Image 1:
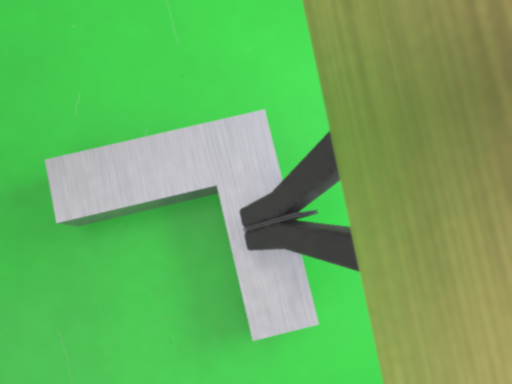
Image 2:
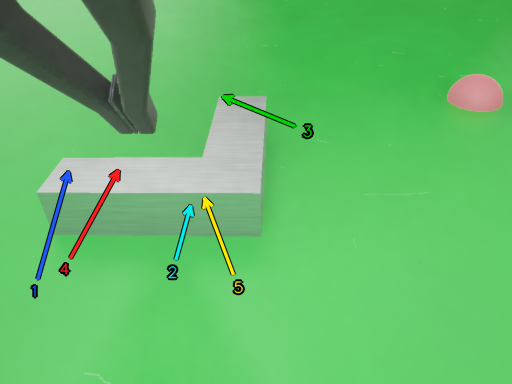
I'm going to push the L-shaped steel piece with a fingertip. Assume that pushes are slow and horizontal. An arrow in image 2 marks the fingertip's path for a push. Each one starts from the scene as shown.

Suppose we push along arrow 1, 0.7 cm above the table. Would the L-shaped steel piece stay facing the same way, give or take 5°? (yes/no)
no

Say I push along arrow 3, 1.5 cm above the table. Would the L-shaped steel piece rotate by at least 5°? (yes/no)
yes
